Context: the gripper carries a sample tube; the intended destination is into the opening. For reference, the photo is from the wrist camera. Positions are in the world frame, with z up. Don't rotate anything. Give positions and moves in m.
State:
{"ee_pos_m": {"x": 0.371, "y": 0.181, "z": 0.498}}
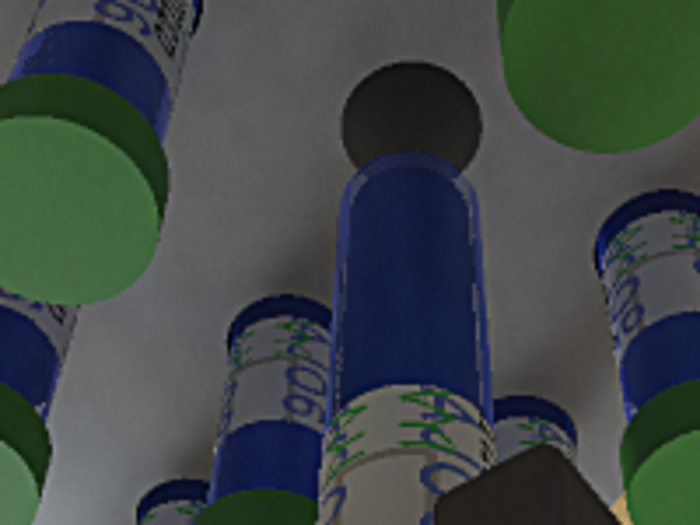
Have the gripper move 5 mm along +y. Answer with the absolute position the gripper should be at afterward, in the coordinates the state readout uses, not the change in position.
{"x": 0.371, "y": 0.186, "z": 0.498}
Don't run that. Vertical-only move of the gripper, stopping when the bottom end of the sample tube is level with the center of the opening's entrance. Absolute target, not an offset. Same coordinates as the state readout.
{"x": 0.371, "y": 0.181, "z": 0.483}
